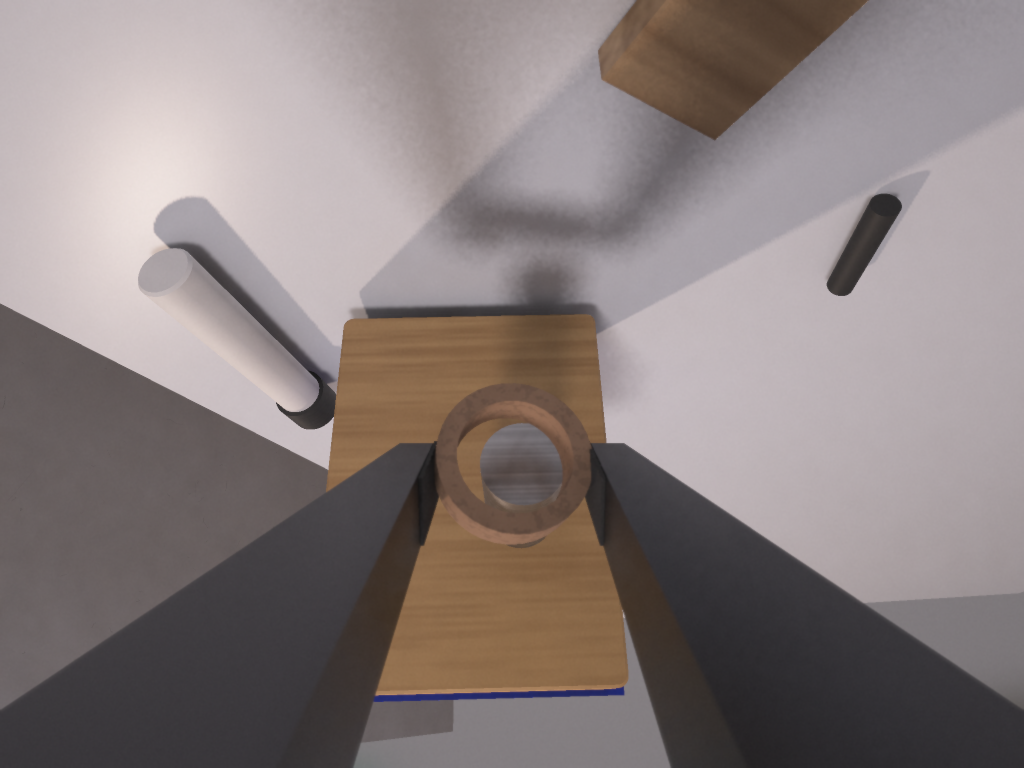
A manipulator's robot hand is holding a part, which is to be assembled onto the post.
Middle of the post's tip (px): (522, 463)
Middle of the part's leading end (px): (508, 469)
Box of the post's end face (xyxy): [480, 423, 565, 504]
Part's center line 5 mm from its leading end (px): (512, 461)
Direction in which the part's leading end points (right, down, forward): [-0.16, 0.43, 0.89]
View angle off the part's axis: 20°
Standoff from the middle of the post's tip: 16.0 mm
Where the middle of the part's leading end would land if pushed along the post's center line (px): (508, 492)
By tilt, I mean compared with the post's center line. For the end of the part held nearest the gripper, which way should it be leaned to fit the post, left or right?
left
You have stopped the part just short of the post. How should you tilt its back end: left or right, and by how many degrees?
Left, 9°
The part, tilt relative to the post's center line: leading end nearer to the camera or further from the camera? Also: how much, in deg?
0°
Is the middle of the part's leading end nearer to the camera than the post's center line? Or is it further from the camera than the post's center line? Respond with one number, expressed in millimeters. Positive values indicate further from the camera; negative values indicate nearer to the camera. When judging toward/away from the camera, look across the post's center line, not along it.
-7.1
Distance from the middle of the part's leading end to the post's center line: 7.7 mm
